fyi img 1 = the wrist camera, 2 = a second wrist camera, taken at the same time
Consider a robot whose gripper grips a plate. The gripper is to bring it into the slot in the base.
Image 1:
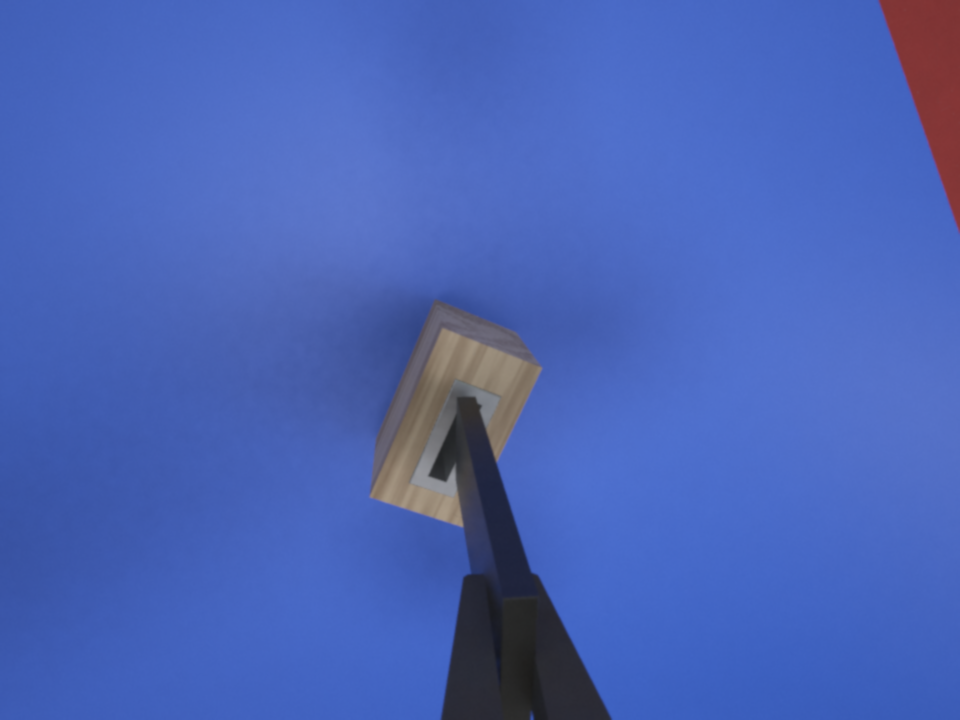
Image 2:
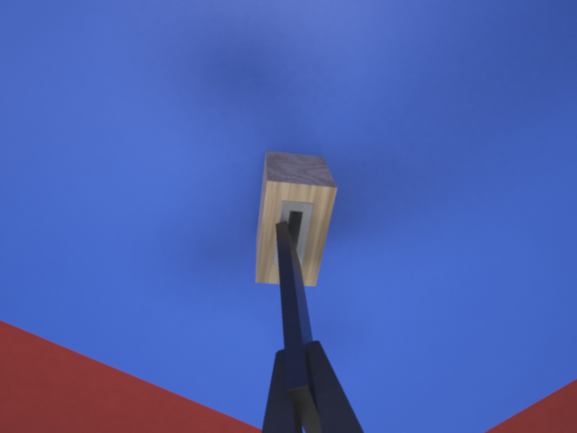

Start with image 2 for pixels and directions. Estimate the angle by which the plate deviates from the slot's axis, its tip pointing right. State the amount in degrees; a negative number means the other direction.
0
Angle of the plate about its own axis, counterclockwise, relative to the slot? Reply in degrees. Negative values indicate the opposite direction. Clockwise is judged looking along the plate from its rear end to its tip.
23
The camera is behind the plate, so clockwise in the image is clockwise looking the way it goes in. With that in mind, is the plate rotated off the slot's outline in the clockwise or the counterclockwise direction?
It's rotated off in the counterclockwise direction.
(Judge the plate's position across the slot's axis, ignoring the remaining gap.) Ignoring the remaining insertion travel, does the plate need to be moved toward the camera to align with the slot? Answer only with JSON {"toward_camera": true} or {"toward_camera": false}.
{"toward_camera": true}
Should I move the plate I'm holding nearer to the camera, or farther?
I should move it nearer.
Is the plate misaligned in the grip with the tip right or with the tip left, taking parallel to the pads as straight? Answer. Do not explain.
right
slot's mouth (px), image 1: (454, 441)
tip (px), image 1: (465, 438)
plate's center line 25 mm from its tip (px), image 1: (473, 476)
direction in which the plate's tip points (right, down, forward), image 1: [-0.11, -0.31, 0.95]
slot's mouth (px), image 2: (292, 236)
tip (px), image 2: (288, 245)
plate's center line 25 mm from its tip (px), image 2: (292, 274)
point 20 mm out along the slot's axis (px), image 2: (295, 258)
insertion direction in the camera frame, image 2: [-0.06, -0.49, 0.87]
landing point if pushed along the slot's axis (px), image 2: (288, 241)
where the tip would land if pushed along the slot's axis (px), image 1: (464, 433)
